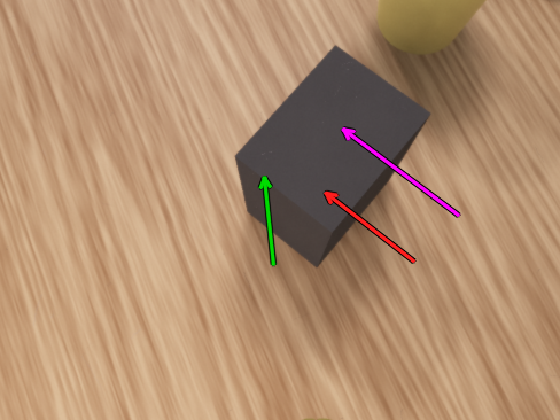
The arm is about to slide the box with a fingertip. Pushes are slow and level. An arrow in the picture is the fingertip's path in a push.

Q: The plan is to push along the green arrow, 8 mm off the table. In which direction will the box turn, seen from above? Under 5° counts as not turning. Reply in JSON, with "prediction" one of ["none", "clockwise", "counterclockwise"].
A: {"prediction": "clockwise"}
